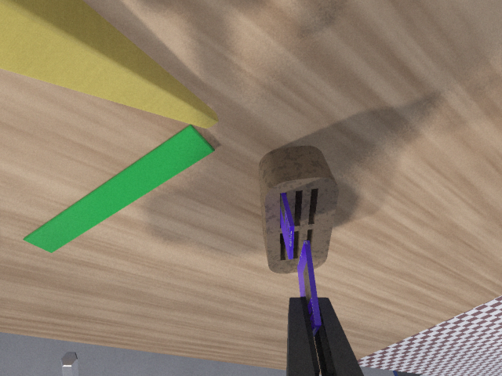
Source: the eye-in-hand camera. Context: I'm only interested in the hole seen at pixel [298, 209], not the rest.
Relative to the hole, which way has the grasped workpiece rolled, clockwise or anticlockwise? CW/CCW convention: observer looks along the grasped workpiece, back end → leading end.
Clockwise
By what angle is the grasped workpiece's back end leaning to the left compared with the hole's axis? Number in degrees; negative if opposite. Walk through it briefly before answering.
Leading end at (302, 254)
20 mm back along its center line: (308, 301)
If it were straight, that would be at (315, 298)
The difference has a component of 7.3 px to the left
At about 2.62 px/mm, that's 7.3 / 2.62 = 2.8 mm
Its back end leans asin(2.8 / 20) = 8° that way, so its leading end points to the right
Answer: 8
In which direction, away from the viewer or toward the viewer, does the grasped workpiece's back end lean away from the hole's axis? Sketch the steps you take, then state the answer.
Leading end at (302, 254)
20 mm back along its center line: (308, 301)
If it were straight, that would be at (315, 298)
The difference has a component of 2.3 px away from the viewer
At about 1.19 px/mm, that's 2.3 / 1.19 = 1.9 mm
Its back end leans asin(1.9 / 20) = 5° that way, so its leading end points toward the viewer
Answer: Away
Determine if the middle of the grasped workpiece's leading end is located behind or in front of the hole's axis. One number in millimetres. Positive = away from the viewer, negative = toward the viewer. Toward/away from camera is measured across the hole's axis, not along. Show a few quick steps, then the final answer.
Leading end at (302, 254), hole at (298, 209)
Gap along the axis ≈ 23.9 mm
Pushed straight in, it lands at (291, 213)
Its miss has a component of 1.8 px away from the viewer
Scale that way ≈ 1.36 px/mm
Offset = 1.8 / 1.36 = 1.3 mm
Answer: 1.3
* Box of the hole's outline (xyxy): [294, 190, 302, 226]
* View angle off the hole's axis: 49°
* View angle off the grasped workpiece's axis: 63°
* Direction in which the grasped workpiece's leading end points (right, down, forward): [0.00, -0.77, 0.64]
